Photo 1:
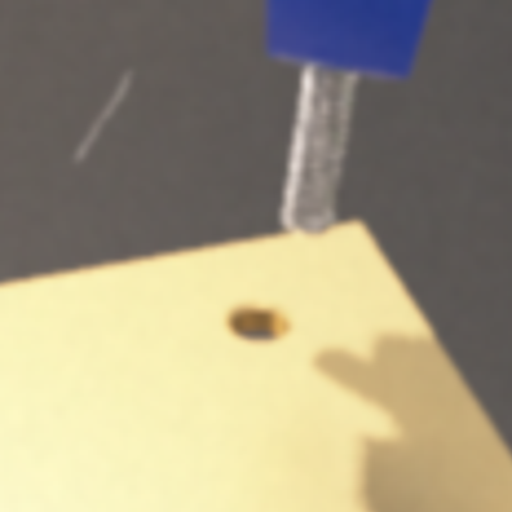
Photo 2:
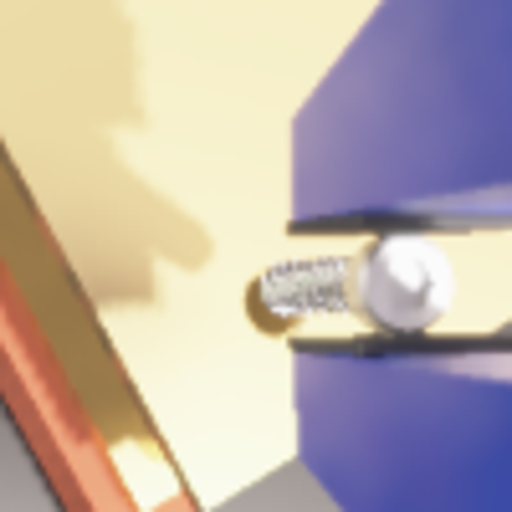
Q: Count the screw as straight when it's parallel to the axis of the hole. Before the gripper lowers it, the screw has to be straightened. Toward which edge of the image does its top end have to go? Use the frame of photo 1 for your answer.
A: Left

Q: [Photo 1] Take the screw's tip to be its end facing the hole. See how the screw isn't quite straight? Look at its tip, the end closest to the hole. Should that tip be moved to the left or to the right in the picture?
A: Right

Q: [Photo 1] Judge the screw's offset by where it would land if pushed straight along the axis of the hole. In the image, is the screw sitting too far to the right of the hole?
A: Yes

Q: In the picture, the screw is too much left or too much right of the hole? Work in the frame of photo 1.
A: Too much right

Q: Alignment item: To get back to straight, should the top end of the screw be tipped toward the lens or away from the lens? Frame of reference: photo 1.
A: The top end should be tipped 6° toward the lens.
